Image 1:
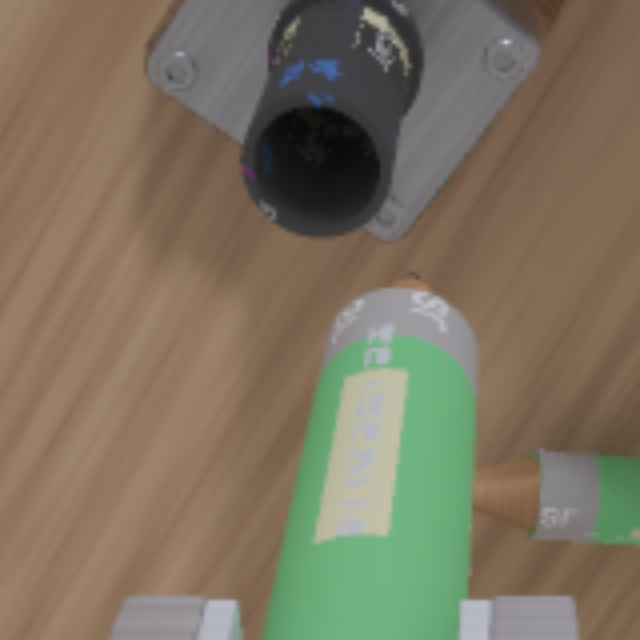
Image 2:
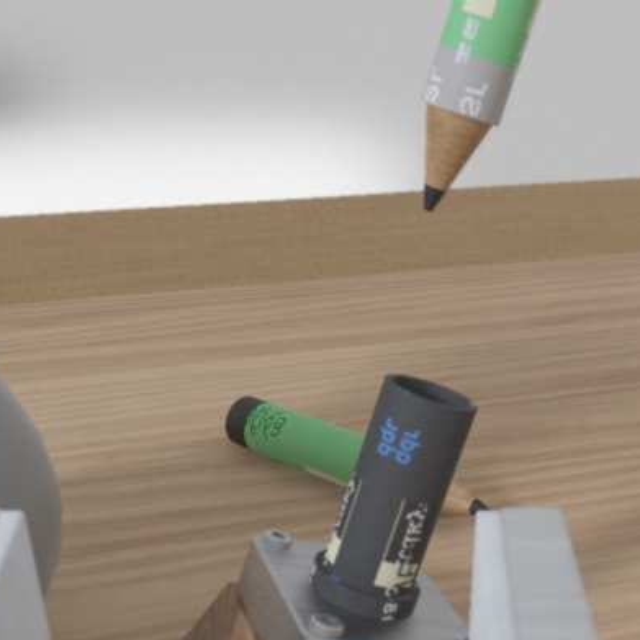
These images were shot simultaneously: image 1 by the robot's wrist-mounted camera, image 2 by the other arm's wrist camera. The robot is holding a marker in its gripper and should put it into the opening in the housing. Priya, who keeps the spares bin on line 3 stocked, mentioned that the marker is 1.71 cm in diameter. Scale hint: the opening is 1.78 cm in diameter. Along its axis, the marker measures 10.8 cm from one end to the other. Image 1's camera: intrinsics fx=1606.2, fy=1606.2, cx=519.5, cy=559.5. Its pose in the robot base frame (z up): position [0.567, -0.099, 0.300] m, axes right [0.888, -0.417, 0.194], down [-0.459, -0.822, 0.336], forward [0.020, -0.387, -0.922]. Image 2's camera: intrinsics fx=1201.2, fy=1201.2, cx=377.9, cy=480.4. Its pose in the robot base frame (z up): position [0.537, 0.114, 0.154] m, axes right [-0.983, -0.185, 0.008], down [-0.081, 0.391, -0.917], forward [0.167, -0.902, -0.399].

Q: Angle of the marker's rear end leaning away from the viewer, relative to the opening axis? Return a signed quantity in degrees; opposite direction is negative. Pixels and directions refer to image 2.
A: -0.5

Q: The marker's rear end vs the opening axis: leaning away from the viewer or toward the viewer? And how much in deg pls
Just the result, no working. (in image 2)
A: 0.5° toward

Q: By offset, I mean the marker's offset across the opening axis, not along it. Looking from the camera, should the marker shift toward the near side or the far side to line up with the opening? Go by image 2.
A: Near side

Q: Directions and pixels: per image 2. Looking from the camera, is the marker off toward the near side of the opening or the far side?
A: Far side

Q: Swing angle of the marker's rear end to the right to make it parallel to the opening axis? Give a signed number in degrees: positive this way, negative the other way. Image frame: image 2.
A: 0.3

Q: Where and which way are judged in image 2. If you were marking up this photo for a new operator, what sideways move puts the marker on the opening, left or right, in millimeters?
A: Right, 13.3 mm

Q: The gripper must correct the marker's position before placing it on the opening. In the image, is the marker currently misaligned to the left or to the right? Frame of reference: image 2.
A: To the left
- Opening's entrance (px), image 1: (316, 167)
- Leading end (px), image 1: (412, 279)
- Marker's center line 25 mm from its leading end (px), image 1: (399, 375)
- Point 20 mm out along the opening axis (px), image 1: (300, 225)
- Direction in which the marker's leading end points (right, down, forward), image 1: [0.00, -0.57, 0.82]
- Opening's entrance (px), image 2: (431, 391)
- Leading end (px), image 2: (427, 210)
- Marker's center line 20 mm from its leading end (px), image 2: (458, 117)
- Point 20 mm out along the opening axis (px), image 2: (462, 304)
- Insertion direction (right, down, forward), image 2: [-0.31, 0.91, 0.28]
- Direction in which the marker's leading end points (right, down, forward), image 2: [-0.31, 0.91, 0.29]
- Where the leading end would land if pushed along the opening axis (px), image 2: (376, 365)
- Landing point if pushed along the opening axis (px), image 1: (426, 170)

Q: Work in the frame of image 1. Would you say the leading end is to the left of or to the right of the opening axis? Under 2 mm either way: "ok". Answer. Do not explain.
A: Right

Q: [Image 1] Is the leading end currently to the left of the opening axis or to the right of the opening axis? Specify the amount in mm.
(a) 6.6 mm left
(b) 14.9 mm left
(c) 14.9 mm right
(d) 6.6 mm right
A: c
